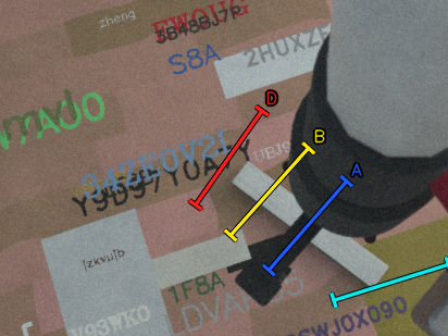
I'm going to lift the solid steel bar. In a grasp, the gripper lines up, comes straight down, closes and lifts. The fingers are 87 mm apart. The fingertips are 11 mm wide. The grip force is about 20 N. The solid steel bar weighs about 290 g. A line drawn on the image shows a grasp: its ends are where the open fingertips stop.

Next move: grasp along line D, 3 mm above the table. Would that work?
No
